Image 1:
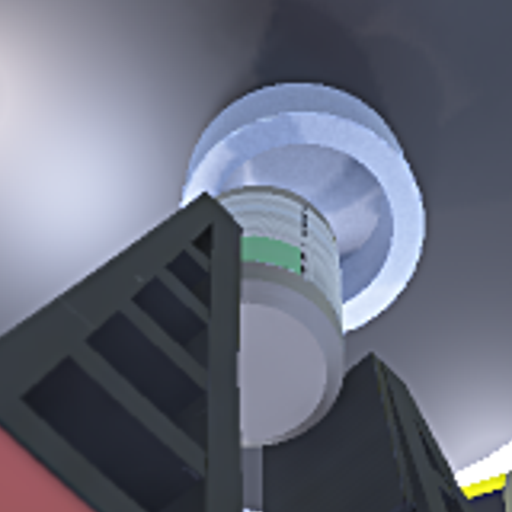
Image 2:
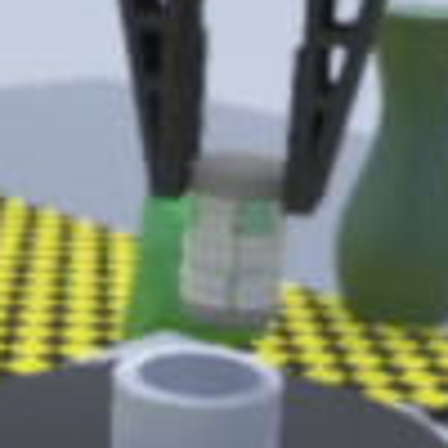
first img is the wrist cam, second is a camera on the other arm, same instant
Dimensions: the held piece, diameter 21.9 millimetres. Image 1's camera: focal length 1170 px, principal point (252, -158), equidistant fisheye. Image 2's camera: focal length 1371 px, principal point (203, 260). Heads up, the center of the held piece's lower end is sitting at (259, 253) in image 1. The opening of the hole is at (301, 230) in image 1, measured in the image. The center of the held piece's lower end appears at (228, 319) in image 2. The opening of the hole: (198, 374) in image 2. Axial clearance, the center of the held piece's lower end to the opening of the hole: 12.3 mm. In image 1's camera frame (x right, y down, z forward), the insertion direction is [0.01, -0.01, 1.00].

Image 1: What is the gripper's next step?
Tilt the held piece's rear end 2.6 degrees to the right and 2.1 degrees toward the viewer, pivoting on its leading end. Shift the held piece 6.2 mm to the right. Then slide it straight in.
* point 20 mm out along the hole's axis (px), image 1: (306, 279)
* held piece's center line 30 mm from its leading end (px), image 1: (248, 351)
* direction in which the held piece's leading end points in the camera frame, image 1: [0.05, -0.04, 1.00]
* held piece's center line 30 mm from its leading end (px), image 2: (240, 184)
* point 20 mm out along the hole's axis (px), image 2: (204, 287)
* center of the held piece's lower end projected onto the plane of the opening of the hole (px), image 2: (225, 371)
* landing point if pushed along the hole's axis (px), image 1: (259, 225)
